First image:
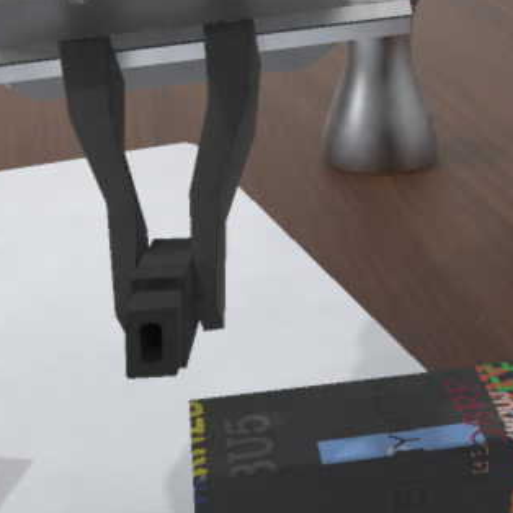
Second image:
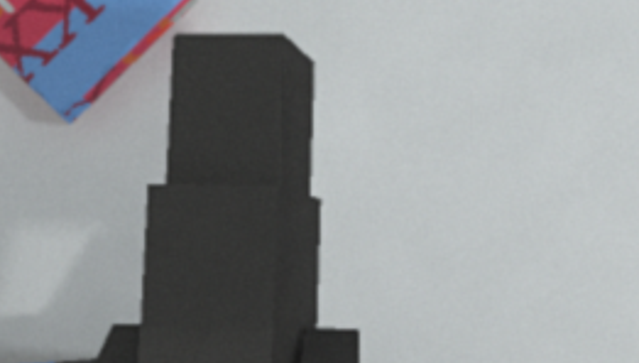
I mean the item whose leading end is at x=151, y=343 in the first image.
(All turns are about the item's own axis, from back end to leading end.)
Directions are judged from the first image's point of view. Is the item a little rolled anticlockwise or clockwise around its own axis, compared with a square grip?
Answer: clockwise
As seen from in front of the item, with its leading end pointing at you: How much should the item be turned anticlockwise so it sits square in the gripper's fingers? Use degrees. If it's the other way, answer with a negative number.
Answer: 5.3
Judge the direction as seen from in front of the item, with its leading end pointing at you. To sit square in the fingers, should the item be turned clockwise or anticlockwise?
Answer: anticlockwise
